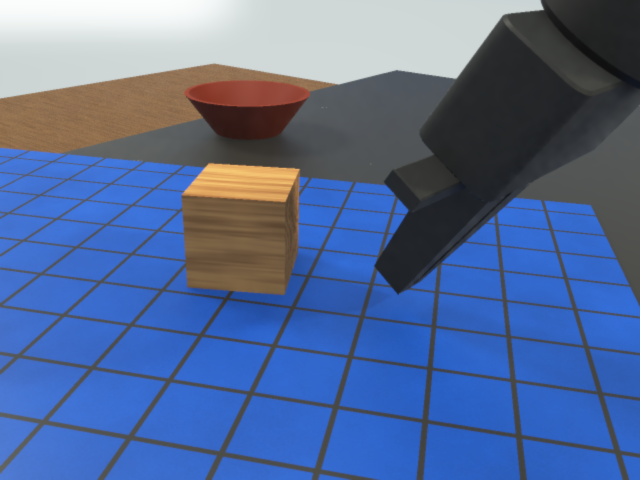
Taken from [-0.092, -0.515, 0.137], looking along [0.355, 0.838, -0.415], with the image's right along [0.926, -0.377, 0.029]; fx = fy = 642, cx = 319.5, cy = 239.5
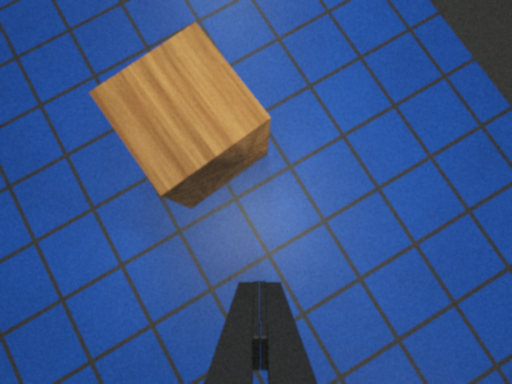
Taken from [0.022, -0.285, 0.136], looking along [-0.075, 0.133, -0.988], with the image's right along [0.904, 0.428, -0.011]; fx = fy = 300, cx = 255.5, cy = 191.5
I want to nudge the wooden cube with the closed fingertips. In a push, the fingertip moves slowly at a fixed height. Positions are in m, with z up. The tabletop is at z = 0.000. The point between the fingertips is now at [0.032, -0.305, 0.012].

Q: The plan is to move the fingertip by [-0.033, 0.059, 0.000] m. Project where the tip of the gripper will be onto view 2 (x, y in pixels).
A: [249, 133]

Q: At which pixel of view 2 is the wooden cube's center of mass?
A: [193, 128]

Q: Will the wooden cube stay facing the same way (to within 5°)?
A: No.
